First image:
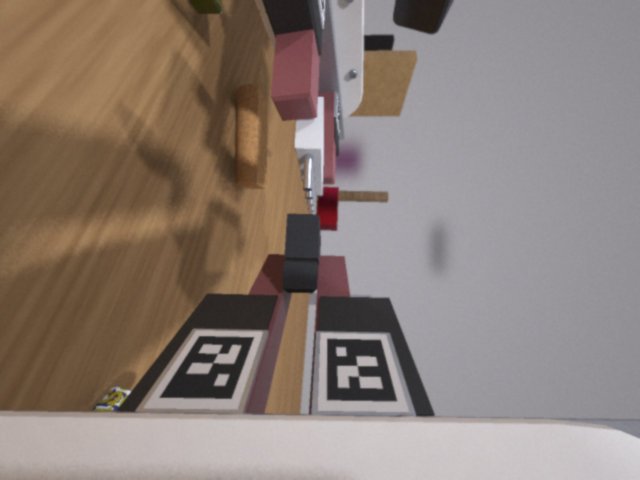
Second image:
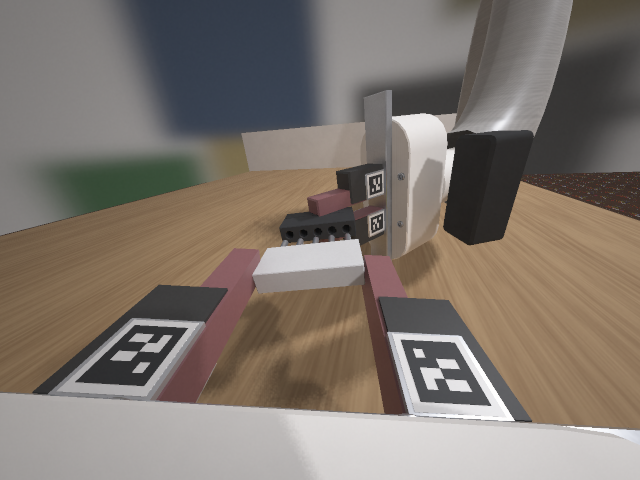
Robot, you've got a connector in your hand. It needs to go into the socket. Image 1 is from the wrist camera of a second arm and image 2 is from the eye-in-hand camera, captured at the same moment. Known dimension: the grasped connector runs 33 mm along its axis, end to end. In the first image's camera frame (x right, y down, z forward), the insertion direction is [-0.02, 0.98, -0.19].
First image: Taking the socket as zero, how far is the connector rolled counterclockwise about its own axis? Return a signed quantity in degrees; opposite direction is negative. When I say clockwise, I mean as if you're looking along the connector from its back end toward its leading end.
0
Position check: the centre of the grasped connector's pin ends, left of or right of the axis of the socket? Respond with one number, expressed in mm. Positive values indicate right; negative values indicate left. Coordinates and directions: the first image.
+0.5
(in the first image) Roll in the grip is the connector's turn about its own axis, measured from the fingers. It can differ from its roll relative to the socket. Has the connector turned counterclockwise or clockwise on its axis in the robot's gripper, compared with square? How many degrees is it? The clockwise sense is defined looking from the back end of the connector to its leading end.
10° counterclockwise
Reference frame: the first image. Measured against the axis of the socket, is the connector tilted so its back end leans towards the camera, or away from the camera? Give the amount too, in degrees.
0°
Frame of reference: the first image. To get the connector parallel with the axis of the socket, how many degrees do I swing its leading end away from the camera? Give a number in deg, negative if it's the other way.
0
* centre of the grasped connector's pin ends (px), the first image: (310, 205)
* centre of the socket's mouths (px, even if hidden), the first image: (308, 228)
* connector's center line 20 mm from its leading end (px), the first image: (312, 161)
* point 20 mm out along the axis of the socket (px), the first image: (310, 183)
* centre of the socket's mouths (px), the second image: (317, 232)
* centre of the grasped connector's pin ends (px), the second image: (316, 239)
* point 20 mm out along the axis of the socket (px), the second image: (314, 249)
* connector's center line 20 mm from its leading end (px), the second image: (312, 260)
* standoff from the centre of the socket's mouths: 10.1 mm
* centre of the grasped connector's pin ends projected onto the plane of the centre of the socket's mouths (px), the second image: (317, 231)
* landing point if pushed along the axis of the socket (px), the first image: (309, 228)
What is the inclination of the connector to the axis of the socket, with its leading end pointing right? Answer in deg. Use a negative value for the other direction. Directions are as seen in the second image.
0
